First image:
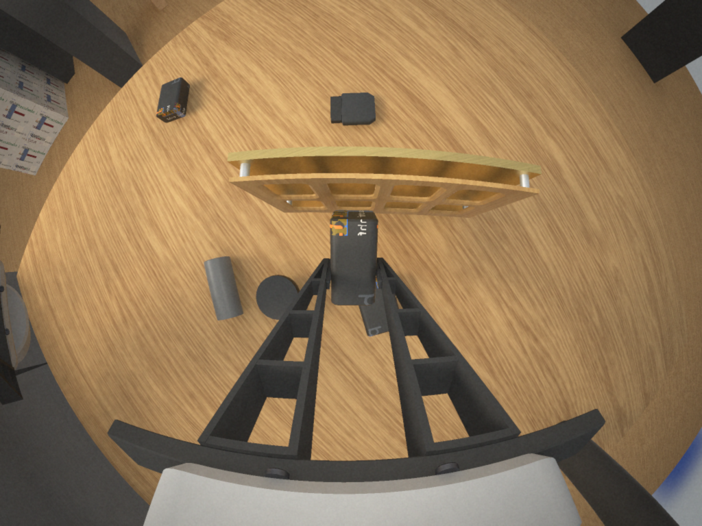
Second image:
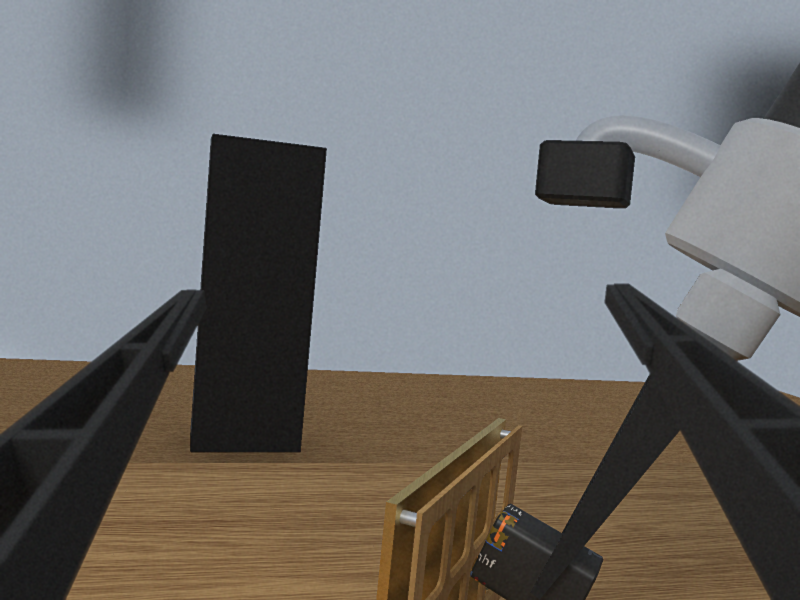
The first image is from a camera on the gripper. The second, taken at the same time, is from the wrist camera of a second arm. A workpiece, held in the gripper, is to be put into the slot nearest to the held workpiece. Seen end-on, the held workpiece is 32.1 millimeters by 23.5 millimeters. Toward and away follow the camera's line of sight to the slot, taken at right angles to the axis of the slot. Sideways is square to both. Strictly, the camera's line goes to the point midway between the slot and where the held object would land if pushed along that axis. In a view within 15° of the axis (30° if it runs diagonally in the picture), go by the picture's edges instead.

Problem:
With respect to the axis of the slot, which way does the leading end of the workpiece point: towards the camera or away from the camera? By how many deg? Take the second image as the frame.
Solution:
Towards, 7°

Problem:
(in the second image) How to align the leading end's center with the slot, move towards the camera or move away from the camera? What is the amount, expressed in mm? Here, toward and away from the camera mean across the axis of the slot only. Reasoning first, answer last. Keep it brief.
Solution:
The second image: leading end at (489, 538), slot at (463, 530)
The first image: leading end at (353, 214), slot at (351, 192)
Let g be the gap along the axis, d the offset away from the second image's camera, and s the offset downward in the second image
s ≈ 0.4 mm
In the second image it looks 11.8 mm out along the axis: 0.97 g + 0.25 d = 11.8
In the first image it looks 1.4 mm across the axis (right is positive): 0.93 d - 0.37 s = 1.4
Solving: g = 11.7 mm, d = 1.7 mm
=> Towards, 1.7 mm

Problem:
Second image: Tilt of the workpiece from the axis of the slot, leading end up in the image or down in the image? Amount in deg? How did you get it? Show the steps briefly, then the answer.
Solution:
Leading end at (489, 538)
30 mm back along its center line: (551, 576)
If it were straight, that would be at (557, 556)
The difference has a component of 20.3 px down in the image
At about 2.45 px/mm, that's 20.3 / 2.45 = 8.3 mm
Its back end leans asin(8.3 / 30) = 16° that way, so its leading end points up in the image
=> Up, 16°
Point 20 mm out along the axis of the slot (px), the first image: (350, 229)
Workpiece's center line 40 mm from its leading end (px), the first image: (353, 284)
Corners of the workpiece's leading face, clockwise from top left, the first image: (334, 210), (372, 210), (377, 219), (331, 219)
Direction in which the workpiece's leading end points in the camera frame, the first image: [0.01, -0.94, -0.33]
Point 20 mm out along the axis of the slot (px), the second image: (507, 542)
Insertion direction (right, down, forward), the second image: [-0.91, -0.13, 0.39]
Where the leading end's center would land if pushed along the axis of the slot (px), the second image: (464, 531)
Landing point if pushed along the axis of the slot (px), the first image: (354, 192)

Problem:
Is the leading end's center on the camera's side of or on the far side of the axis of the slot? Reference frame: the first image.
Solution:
Far side
